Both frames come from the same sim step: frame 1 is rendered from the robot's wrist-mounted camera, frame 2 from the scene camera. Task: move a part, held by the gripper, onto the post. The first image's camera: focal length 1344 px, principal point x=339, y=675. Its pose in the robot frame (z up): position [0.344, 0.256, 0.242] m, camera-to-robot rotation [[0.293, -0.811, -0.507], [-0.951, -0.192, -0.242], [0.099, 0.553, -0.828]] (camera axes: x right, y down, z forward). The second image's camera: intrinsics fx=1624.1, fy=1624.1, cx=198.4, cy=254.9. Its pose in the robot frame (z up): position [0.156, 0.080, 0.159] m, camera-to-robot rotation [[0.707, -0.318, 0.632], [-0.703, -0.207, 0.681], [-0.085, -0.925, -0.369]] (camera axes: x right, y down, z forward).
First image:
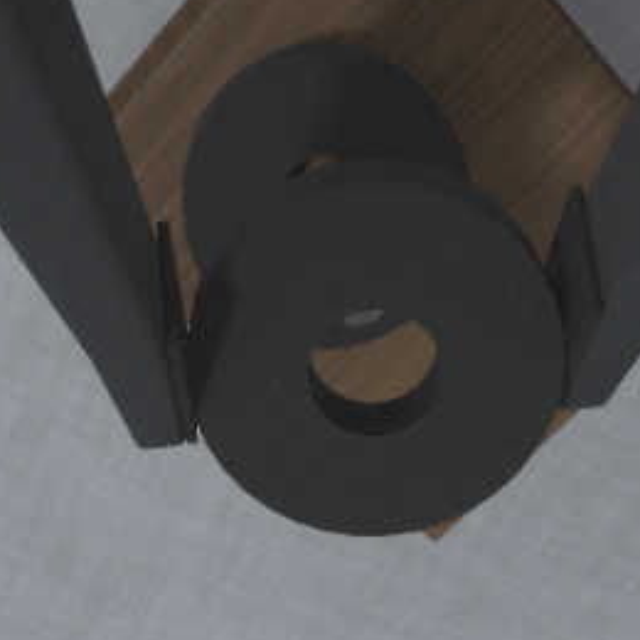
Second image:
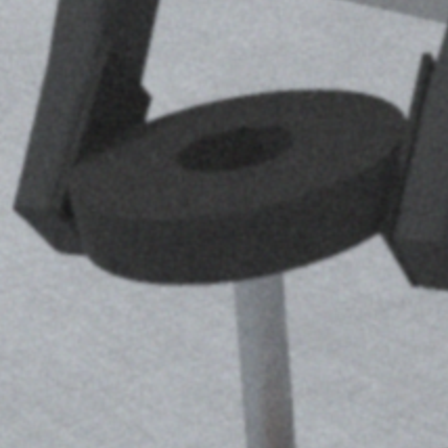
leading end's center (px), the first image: x=372, y=343
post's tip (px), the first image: x=359, y=299
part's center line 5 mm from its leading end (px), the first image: x=373, y=361
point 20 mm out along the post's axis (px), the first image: x=378, y=356
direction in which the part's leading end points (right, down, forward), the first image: [-0.01, -0.61, 0.79]
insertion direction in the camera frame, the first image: [-0.10, -0.55, 0.83]
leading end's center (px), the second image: x=248, y=211
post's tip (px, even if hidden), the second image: x=257, y=266
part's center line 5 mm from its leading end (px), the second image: x=241, y=176
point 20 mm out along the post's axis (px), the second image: x=246, y=122
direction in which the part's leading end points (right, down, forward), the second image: [0.19, 0.90, 0.38]
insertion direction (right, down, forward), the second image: [0.09, 0.93, 0.37]
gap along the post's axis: 8.7 mm
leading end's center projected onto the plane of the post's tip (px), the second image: x=253, y=273
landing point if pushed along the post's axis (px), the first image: x=364, y=319
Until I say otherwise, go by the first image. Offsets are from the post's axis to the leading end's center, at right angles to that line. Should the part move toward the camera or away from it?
toward
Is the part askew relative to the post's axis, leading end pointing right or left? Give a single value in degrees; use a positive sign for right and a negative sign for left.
6
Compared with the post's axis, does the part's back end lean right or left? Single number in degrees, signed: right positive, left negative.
-6
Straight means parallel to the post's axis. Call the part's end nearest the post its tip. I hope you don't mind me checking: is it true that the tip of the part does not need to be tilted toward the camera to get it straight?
Yes
